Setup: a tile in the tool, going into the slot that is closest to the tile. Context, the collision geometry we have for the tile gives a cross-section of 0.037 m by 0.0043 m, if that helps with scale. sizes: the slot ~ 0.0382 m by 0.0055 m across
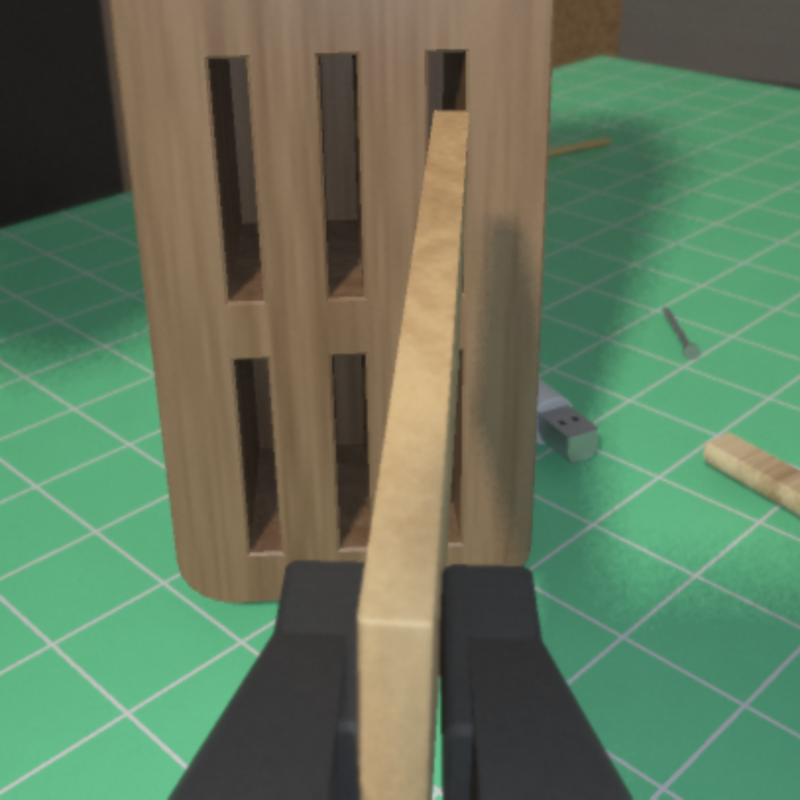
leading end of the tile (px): [447, 246]
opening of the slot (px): [446, 179]
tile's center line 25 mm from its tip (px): [438, 343]
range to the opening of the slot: 17.7 cm
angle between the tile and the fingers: 7°
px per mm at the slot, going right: 6.6
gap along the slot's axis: 26.6 mm
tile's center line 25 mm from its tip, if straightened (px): [469, 329]

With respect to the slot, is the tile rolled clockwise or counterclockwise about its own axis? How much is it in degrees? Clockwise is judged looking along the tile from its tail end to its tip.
1° clockwise

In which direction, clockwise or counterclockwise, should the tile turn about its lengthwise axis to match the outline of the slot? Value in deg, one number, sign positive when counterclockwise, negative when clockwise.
1

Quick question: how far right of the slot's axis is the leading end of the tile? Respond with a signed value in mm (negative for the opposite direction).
-2.6

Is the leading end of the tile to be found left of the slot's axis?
yes

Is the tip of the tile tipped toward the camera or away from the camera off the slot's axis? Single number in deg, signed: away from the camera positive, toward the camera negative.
-2

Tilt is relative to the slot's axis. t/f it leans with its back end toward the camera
false

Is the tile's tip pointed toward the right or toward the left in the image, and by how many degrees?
Toward the right, 9°
